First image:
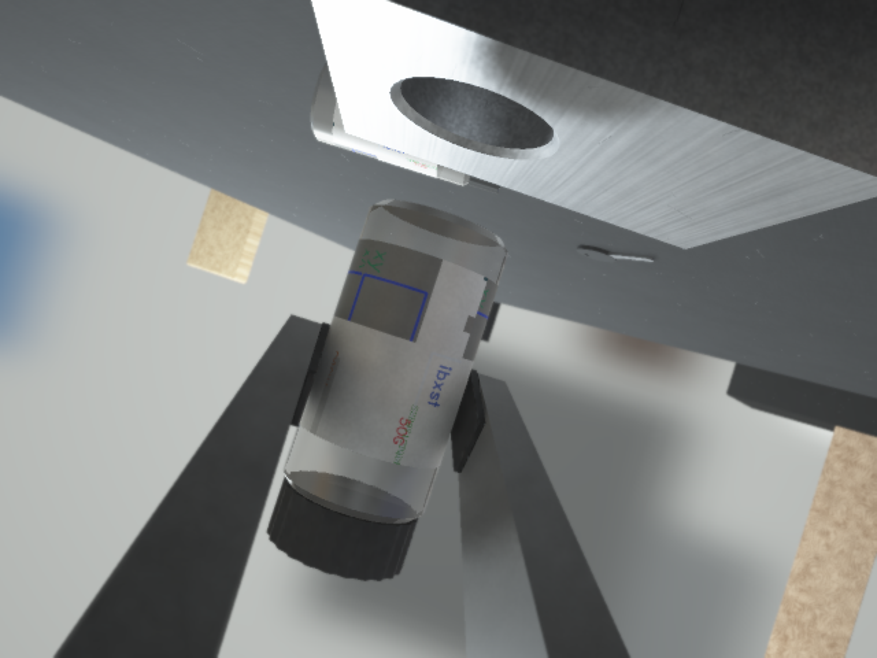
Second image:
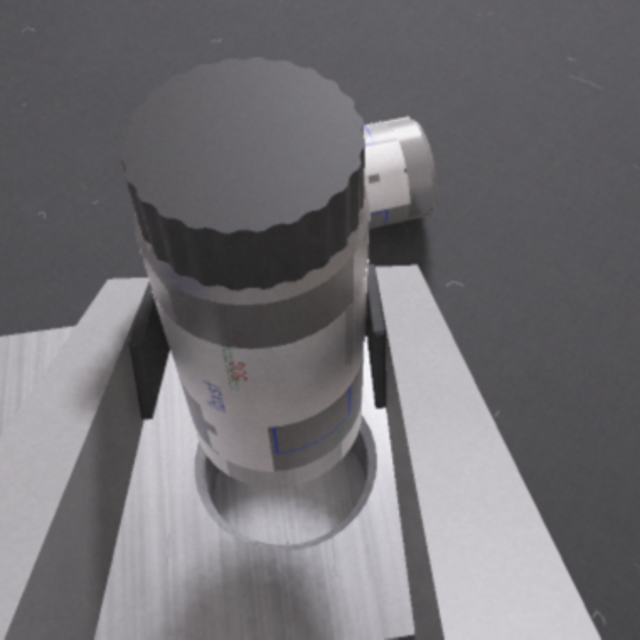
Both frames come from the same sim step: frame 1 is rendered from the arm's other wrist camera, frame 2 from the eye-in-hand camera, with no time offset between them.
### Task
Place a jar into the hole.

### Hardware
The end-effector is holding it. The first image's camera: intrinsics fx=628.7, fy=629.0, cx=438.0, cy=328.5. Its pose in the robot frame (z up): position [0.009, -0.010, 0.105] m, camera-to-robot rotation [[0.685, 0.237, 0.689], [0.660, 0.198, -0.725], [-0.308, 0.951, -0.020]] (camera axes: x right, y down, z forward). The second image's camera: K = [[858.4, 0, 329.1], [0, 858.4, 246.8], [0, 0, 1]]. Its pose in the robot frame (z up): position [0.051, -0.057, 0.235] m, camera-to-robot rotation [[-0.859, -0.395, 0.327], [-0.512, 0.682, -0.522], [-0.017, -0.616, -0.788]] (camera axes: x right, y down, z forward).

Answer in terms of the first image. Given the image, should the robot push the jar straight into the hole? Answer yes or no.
Yes. It's lined up and straight, so guide it straight in.
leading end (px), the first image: (441, 224)
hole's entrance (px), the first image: (473, 122)
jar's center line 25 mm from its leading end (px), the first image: (407, 327)
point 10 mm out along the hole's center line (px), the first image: (460, 163)
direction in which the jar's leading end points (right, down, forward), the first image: [0.31, -0.95, 0.03]
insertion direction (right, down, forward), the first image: [0.31, -0.95, 0.02]
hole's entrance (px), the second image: (285, 459)
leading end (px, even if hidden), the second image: (278, 411)
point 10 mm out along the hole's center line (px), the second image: (283, 439)
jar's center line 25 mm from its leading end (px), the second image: (270, 347)
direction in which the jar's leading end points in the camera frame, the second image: [0.01, 0.61, 0.79]
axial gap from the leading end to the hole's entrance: 25 mm
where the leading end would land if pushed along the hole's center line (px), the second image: (285, 463)
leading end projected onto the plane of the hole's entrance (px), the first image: (475, 121)
